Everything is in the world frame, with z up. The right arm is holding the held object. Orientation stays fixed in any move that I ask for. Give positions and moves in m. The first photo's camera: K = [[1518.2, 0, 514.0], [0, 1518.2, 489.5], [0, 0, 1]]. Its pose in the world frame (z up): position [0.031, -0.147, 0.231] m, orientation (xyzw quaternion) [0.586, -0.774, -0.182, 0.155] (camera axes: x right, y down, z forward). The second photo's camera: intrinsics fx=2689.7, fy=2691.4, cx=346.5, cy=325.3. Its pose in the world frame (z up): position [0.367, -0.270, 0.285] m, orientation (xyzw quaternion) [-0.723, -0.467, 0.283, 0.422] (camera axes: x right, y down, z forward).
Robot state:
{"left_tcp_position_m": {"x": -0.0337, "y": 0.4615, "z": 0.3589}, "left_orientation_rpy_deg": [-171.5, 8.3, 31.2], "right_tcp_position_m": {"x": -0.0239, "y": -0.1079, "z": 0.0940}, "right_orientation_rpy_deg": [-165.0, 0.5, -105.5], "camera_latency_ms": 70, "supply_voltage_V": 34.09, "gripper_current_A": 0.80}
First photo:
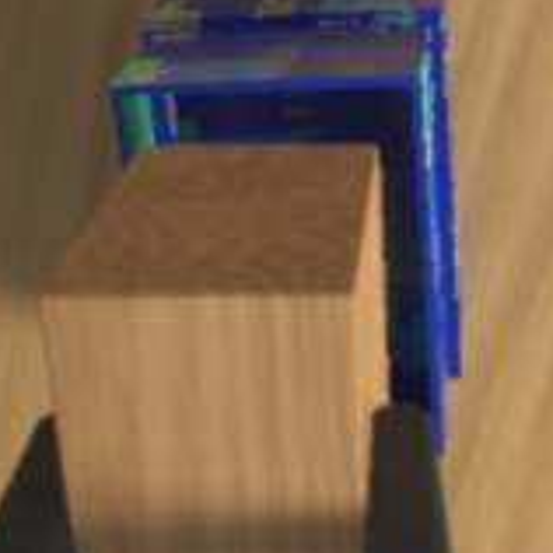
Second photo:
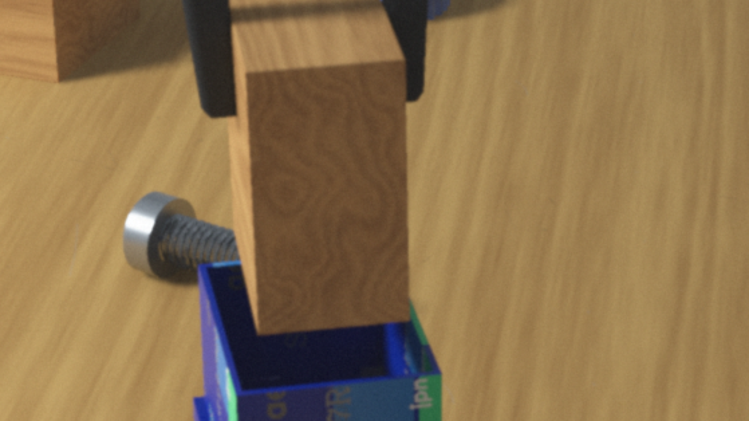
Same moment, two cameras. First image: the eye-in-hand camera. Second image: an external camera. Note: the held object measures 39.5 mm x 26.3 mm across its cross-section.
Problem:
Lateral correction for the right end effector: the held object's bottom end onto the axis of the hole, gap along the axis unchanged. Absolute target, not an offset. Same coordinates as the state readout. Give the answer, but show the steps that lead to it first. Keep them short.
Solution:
Now at {"x": -0.0239, "y": -0.1079, "z": 0.0940}
Move by {"x": 0.0004, "y": -0.0011, "z": 0.0000}
x: -0.0239 + 0.0004 = -0.0235
y: -0.1079 - 0.0011 = -0.1090
z: 0.0940 + 0.0000 = 0.0940
So: {"x": -0.0235, "y": -0.1090, "z": 0.0940}
